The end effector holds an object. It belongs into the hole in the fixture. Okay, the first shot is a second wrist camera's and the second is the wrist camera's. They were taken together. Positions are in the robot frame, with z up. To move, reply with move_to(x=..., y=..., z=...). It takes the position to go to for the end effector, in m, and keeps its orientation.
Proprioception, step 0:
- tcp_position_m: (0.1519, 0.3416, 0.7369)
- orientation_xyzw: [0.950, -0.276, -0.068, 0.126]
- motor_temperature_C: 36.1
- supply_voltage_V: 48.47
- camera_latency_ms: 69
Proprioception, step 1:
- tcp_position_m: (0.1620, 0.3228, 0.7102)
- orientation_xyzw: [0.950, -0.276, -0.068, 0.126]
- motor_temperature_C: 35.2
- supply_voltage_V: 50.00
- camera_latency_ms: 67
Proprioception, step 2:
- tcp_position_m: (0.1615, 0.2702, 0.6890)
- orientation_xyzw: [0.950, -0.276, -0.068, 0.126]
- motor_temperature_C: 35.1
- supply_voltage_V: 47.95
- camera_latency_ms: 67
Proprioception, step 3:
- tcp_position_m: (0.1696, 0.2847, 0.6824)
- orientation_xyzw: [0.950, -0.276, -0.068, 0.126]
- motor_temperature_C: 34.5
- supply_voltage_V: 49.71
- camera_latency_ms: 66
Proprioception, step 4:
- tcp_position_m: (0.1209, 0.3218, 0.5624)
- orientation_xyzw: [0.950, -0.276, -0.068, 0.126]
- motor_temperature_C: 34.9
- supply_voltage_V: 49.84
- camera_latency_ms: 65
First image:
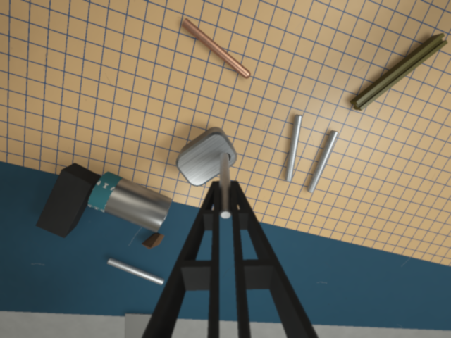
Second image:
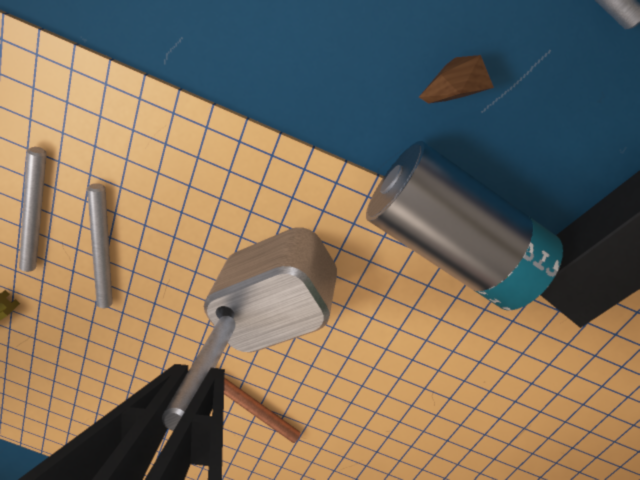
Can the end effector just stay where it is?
move_to(x=0.1209, y=0.3218, z=0.5624)
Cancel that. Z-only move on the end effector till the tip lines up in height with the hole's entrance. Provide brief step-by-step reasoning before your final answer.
Now at (0.1209, 0.3218, 0.5624)
Move by (0.0000, 0.0000, -0.0028)
x: 0.1209 + 0.0000 = 0.1209
y: 0.3218 + 0.0000 = 0.3218
z: 0.5624 - 0.0028 = 0.5596
Answer: move_to(x=0.1209, y=0.3218, z=0.5596)
